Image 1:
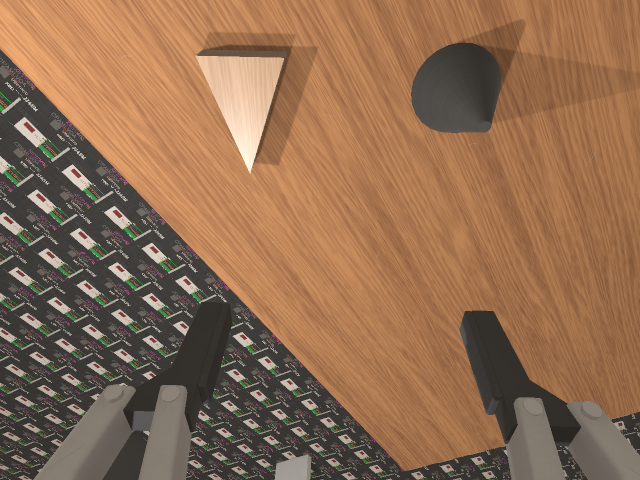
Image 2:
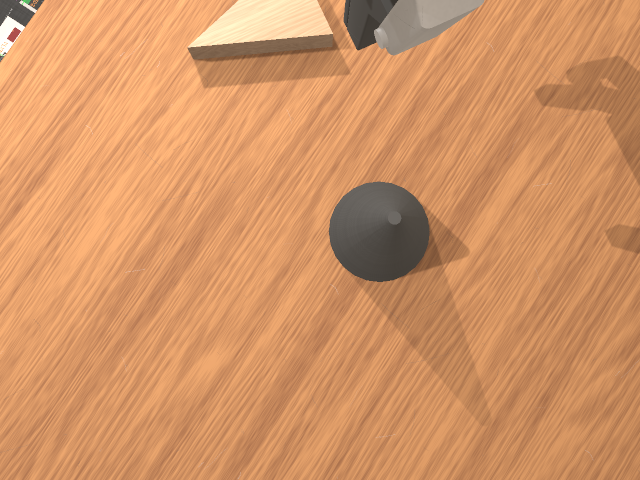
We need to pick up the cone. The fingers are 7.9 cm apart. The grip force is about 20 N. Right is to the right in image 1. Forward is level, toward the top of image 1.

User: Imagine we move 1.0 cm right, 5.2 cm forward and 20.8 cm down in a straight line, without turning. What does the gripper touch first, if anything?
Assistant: Nothing
